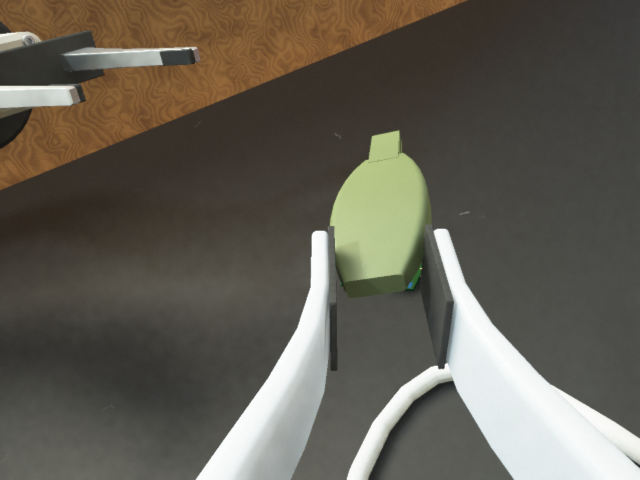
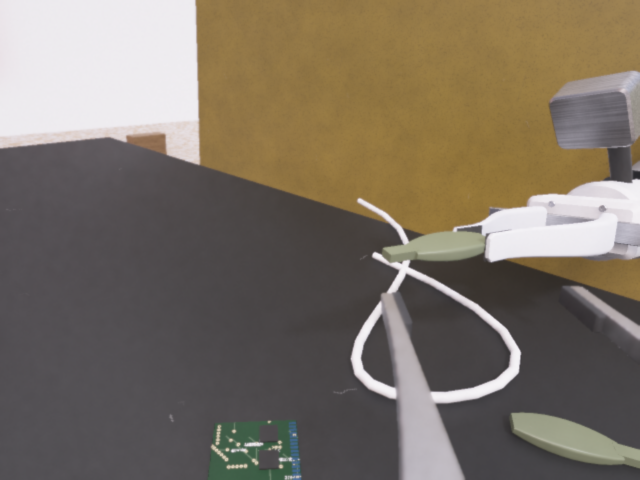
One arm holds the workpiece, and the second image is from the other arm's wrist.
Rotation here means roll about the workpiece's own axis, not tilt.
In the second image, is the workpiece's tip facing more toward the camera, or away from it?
Toward

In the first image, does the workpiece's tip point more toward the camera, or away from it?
Away

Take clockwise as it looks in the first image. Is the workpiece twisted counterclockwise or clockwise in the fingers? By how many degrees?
14° counterclockwise
